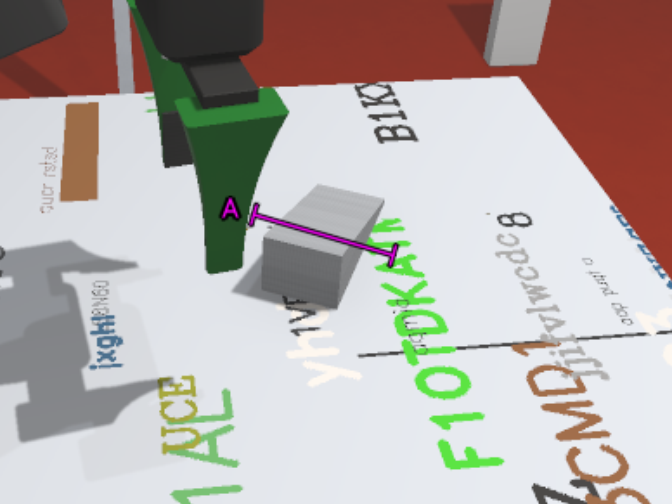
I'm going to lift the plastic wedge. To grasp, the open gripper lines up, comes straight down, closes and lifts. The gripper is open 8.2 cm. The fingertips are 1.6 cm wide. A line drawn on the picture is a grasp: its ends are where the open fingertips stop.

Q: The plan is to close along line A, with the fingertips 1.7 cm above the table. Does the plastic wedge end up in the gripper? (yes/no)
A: yes
